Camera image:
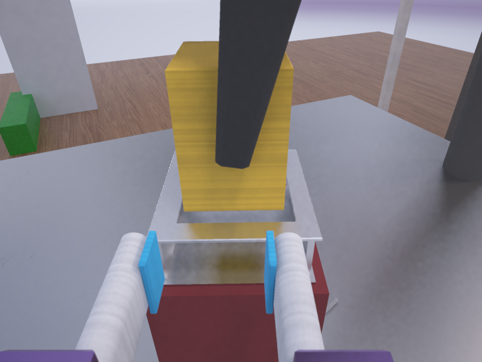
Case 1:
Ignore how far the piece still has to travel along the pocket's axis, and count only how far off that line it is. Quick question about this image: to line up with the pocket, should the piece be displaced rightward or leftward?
It should be displaced rightward.
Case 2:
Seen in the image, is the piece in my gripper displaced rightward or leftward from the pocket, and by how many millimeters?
Leftward, 1.1 mm
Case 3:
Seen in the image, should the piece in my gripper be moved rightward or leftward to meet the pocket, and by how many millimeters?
Rightward, 1.1 mm
